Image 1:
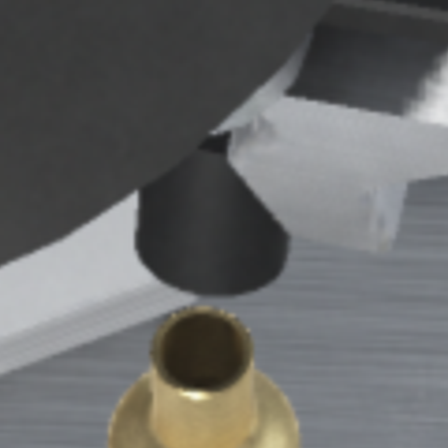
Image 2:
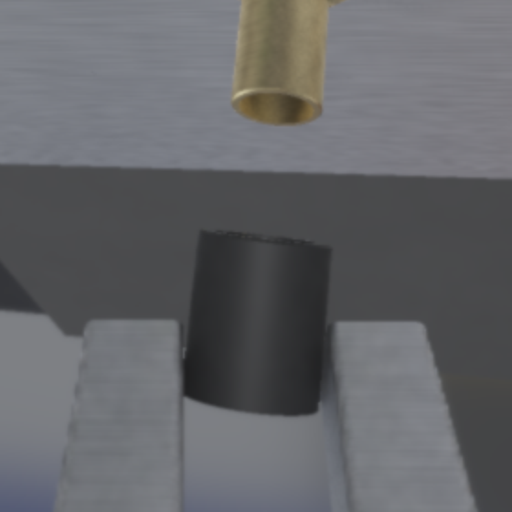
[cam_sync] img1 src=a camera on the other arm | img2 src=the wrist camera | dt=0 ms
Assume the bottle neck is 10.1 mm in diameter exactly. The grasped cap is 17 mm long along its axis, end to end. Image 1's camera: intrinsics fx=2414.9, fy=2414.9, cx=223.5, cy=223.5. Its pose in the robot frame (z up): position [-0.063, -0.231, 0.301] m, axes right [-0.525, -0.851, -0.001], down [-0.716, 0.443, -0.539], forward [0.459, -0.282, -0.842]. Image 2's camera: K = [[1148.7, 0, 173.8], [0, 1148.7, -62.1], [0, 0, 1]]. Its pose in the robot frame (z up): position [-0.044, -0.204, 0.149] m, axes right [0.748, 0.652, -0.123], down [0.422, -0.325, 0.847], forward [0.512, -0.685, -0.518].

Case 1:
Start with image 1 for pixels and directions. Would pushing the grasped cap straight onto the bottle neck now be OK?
No. Tilt the grasped cap's back end 6 degrees left and 18 degrees closer to the camera, pivoting on its leading end. Move the grasped cap 1.0 mm left and 3.2 mm closer to the camera. Then slide it straight on.
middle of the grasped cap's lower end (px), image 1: (210, 248)
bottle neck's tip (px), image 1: (202, 350)
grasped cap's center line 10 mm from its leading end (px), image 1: (221, 163)
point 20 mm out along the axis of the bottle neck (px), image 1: (200, 240)
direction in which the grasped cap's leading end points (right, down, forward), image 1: [-0.10, 0.77, 0.63]
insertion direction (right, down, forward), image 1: [0.00, 0.54, 0.84]
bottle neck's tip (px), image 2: (276, 108)
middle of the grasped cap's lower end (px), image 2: (265, 237)
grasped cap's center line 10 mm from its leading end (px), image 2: (255, 334)
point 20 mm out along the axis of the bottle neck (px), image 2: (261, 291)
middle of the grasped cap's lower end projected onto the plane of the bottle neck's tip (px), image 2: (274, 120)
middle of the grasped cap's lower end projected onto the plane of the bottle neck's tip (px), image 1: (211, 321)
